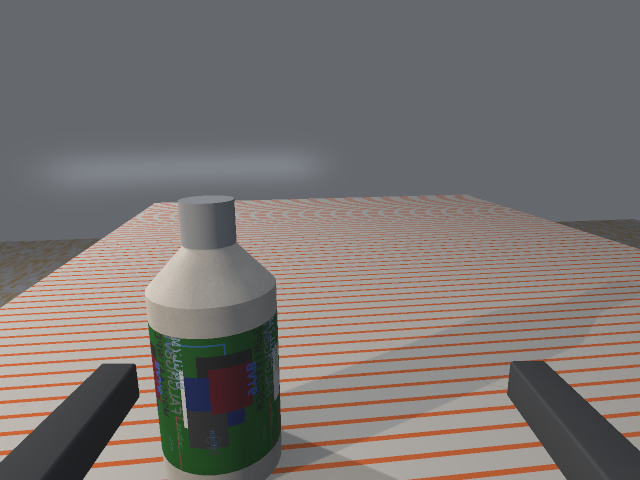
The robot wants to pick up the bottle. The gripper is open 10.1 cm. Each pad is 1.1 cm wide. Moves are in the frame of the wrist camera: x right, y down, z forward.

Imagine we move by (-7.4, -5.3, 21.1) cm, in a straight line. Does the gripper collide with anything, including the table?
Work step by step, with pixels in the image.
Path of the gripper's tip: (322, 379) to (222, 220)
Height above the table: 12.0 cm to 12.0 cm
After 19.0 cm, the body of the gripper hits the bottle at (189, 309).
Answer: Yes

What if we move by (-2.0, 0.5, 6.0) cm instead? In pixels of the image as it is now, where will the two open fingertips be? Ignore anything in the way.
(150, 344) and (396, 343)
